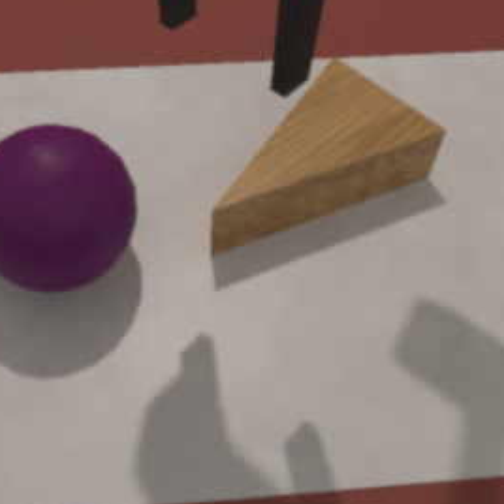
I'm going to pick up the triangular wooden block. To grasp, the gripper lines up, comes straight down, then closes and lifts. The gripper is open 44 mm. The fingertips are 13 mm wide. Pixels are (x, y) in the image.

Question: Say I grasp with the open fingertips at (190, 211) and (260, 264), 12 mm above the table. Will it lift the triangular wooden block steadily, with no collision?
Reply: Yes
